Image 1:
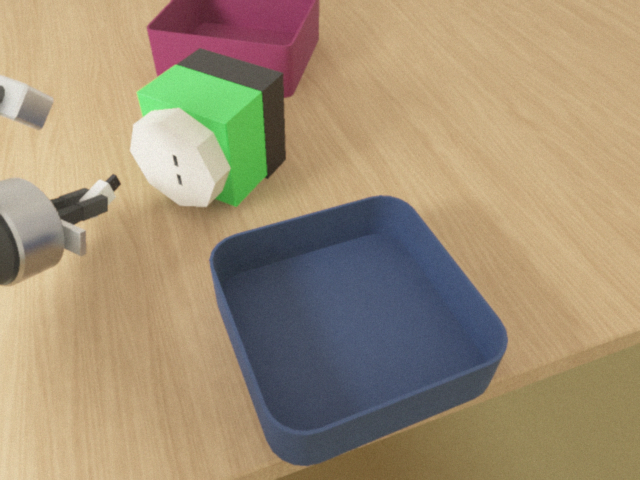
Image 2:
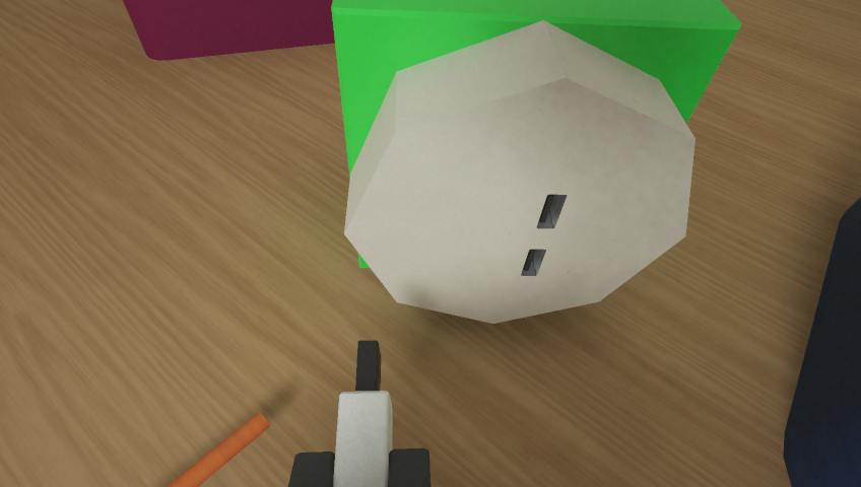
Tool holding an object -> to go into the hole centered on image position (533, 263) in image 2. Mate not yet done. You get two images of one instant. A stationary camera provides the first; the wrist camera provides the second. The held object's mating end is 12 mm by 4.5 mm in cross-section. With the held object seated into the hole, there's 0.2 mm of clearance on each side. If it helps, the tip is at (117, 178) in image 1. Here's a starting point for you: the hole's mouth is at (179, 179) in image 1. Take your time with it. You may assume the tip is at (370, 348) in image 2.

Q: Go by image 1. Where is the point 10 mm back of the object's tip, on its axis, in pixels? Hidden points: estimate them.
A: (109, 186)
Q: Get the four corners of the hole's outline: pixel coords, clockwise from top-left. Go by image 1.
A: (176, 173), (180, 175), (182, 186), (178, 184)
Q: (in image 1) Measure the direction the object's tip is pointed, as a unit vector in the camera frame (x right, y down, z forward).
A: [0.47, -0.73, 0.50]
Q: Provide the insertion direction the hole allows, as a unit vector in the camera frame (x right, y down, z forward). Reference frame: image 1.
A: [0.47, -0.63, 0.62]
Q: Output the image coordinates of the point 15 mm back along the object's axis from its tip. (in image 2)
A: (367, 414)
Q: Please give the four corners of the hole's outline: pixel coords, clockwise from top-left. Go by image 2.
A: (529, 249), (546, 249), (536, 275), (520, 275)
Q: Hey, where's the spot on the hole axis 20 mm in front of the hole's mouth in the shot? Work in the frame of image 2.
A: (546, 324)
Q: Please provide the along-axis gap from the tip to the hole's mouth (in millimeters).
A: 28.1 mm
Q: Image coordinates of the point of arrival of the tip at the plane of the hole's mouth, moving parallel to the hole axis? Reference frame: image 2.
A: (374, 255)
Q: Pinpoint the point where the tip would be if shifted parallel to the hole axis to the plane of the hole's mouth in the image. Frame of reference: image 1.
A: (138, 161)
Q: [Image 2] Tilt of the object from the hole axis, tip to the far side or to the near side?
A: Near side
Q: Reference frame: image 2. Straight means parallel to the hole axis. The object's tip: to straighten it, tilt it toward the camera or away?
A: Away, by 9°.
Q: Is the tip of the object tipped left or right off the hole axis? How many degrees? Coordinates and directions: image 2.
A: Right, 1 degree
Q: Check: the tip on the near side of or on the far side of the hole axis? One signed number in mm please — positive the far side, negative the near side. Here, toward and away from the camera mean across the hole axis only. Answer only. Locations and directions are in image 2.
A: -9.5
